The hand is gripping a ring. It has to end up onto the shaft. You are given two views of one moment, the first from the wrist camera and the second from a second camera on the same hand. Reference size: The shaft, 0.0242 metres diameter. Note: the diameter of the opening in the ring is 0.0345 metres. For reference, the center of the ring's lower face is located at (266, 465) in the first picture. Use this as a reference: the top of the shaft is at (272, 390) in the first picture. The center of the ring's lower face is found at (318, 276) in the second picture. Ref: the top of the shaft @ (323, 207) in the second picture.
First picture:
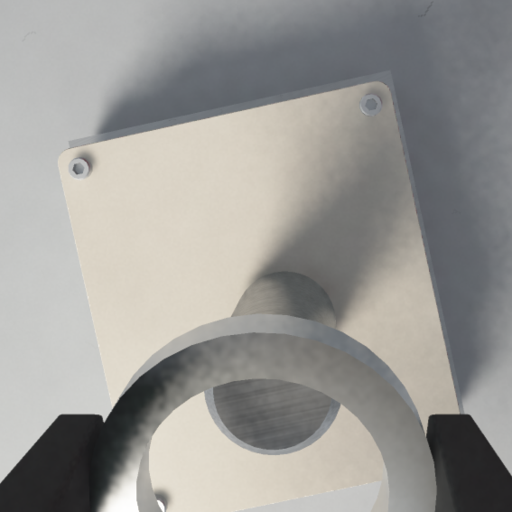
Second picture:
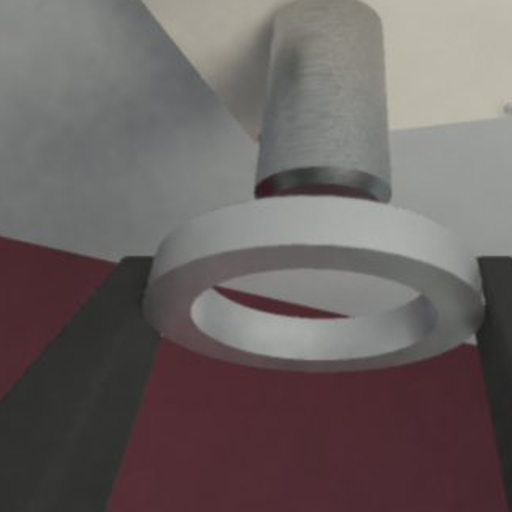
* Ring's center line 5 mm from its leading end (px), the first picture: (263, 490)
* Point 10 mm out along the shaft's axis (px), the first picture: (267, 418)
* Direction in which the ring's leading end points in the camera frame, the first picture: [0.00, -0.15, 0.99]
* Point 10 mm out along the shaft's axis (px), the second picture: (321, 268)
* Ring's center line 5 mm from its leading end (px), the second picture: (316, 312)
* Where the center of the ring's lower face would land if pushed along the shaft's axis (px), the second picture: (320, 194)
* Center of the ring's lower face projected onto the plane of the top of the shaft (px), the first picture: (272, 424)
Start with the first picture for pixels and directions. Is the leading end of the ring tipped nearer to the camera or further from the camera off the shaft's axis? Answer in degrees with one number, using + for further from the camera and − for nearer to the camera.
-7.5
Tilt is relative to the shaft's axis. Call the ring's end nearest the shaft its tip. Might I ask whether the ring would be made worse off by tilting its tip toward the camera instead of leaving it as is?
Yes
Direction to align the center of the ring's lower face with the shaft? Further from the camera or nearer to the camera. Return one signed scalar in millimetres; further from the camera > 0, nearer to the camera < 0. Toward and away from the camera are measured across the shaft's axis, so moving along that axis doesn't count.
-5.6
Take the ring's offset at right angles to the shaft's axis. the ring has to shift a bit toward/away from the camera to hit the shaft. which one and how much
toward, 5.6 mm
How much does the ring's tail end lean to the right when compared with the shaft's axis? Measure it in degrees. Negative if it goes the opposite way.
2.1
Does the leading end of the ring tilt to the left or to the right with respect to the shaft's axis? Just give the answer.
Left
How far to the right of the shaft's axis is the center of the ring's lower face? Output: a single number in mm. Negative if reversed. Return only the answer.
1.0
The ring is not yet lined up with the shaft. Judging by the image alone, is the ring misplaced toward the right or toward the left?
Toward the right
